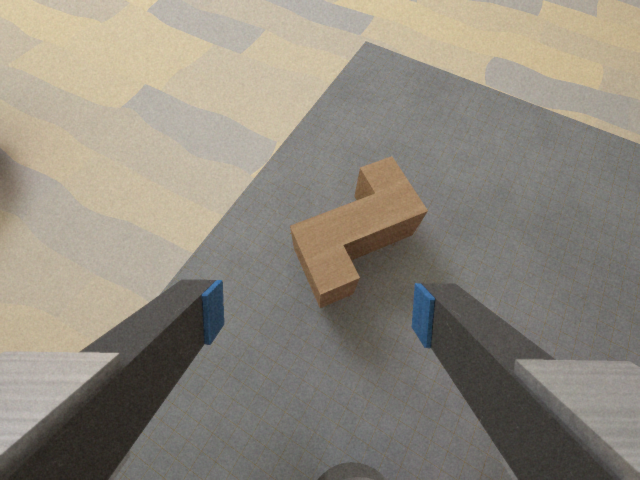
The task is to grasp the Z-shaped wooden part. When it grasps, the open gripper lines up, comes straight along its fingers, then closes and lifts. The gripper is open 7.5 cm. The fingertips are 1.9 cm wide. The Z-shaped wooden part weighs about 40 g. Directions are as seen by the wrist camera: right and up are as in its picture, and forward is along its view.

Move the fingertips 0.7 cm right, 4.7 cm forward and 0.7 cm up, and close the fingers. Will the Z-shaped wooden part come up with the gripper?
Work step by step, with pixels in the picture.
Open fingertips: (262, 272) and (400, 274)
Their height above the table: 1.0 cm
Way in: clear.
The fingers overlap it by 2.5 cm from their tips.
Width at the pads: 2.6 cm
Once gripped, the pads press on it head-on.
Weight: about 40 g
Center of mass: (356, 230)
The pads can hold that.
Answer: Yes.
